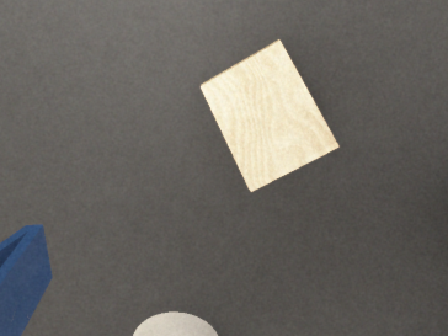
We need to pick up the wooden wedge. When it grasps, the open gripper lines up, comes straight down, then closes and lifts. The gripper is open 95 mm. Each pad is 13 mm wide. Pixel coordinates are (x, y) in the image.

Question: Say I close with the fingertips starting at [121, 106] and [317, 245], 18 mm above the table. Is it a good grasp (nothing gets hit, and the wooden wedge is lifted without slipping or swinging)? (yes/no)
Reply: no
